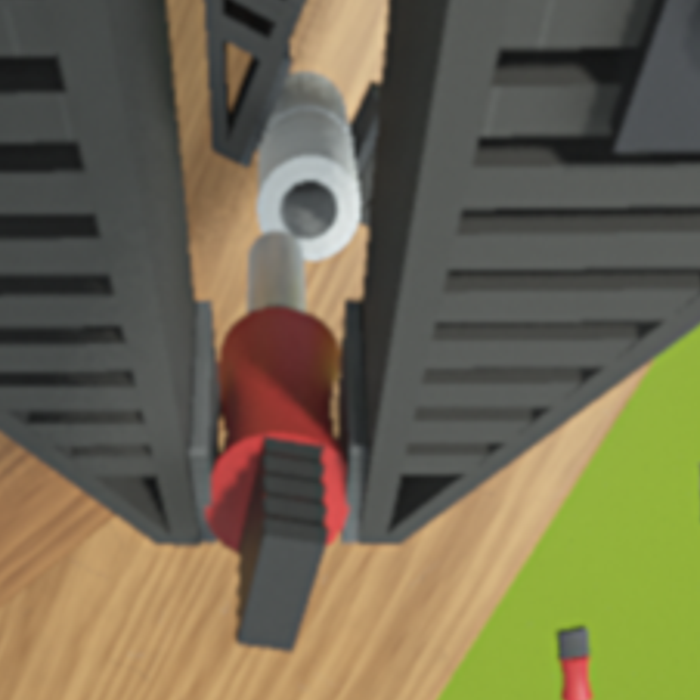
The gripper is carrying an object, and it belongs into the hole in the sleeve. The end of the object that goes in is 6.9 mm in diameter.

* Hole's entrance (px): [308, 210]
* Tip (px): [276, 257]
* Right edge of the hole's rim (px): [338, 208]
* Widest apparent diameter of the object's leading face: 56 px
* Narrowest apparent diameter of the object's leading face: 55 px
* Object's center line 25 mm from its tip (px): [277, 364]
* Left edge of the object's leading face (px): [248, 258]
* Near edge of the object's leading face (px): [274, 229]
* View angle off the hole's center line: 23 degrees
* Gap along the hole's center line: 14.3 mm
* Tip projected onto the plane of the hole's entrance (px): [275, 208]
